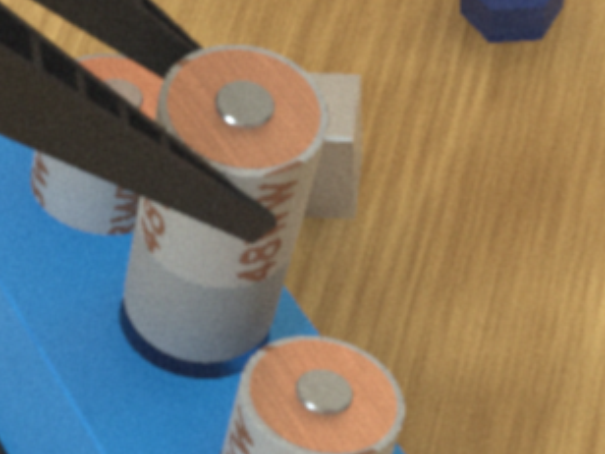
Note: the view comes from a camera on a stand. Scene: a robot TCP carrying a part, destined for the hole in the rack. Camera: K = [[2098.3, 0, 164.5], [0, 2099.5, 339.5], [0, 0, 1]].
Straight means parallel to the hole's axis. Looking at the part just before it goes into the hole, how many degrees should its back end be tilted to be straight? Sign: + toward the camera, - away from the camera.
-9.2°
